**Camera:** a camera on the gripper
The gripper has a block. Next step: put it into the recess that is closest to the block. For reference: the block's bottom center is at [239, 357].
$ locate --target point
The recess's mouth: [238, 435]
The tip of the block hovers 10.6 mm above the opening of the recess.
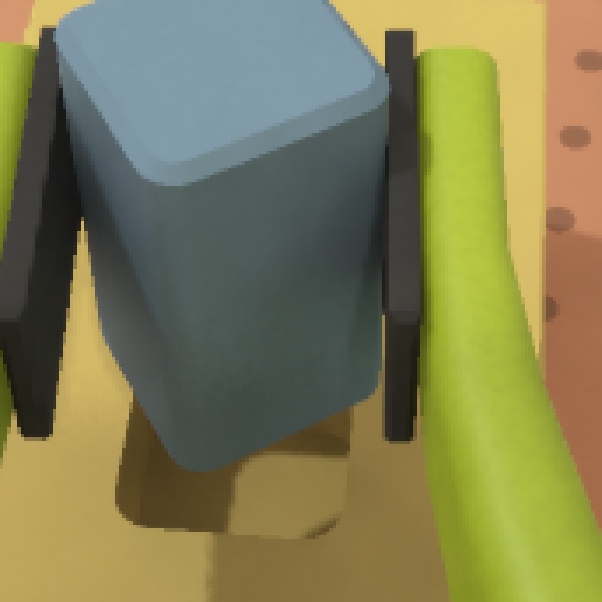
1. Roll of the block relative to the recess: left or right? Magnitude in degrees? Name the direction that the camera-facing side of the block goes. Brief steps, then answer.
Across its bottom, its midline runs from [148, 398] to [327, 318]
Matched to the recess, that would run from [140, 351] to [339, 364]
So it's rolled about 34° right
Final answer: 34° right

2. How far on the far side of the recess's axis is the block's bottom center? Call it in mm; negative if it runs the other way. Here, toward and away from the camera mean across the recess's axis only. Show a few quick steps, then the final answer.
Bottom at [239, 357], recess at [238, 435]
Gap along the axis ≈ 10.6 mm
Pushed straight in, it lands at [244, 434]
Its miss has a component of 0.5 px farther from the camera
Scale that way ≈ 10.4 px/mm
Offset = 0.5 / 10.4 = 0.0 mm
Final answer: 0.0

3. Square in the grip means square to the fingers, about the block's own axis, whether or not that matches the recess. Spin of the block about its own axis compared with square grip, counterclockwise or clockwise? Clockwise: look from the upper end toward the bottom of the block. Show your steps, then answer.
Across its bottom, its midline runs from [148, 398] to [327, 318]
Square in the fingers, that would run from [139, 357] to [339, 358]
So it's rolled about 30° counterclockwise
Final answer: counterclockwise
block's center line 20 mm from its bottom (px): [228, 189]
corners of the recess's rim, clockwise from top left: [144, 336], [358, 351], [340, 542], [108, 525]
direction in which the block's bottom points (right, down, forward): [-0.01, 0.68, 0.73]
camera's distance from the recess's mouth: 15.3 cm
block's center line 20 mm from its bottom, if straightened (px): [228, 189]
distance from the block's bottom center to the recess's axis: 0.5 mm
